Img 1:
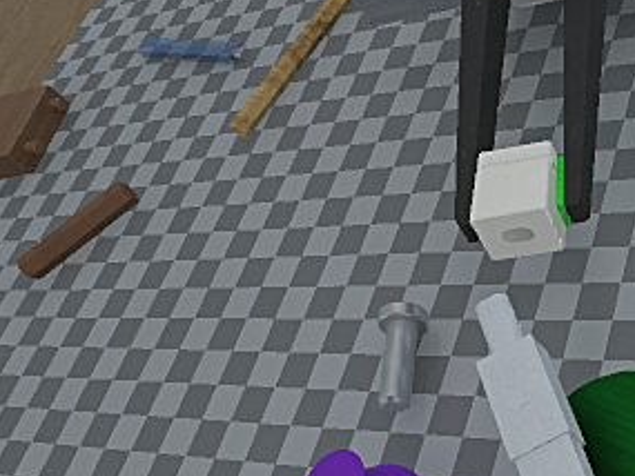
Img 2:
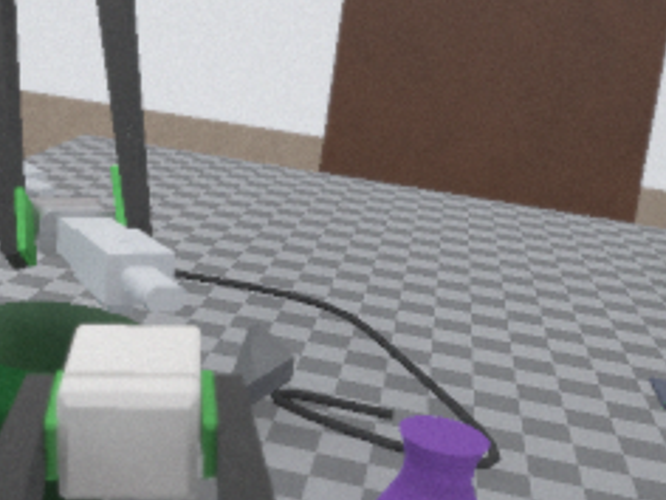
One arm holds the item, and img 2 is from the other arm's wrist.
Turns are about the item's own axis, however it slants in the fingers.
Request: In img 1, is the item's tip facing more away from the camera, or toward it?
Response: away
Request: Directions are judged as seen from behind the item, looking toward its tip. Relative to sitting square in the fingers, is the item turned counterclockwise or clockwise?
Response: counterclockwise
